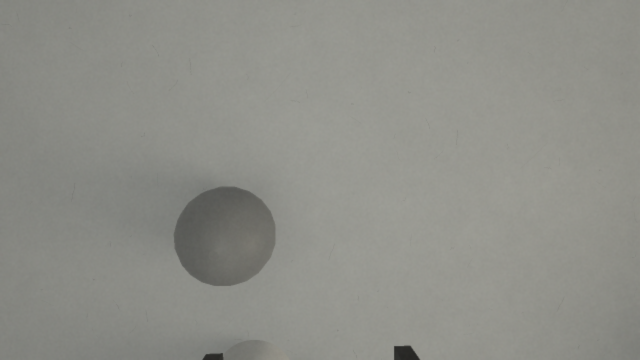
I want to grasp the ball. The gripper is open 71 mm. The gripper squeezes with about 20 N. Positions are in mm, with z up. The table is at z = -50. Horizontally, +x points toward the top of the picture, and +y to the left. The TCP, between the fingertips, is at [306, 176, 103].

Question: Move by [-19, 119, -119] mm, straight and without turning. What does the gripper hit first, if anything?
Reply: The ball

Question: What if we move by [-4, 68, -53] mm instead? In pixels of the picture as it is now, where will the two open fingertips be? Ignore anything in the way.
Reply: [125, 300] and [252, 295]

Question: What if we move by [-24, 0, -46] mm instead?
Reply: [246, 336] and [372, 331]
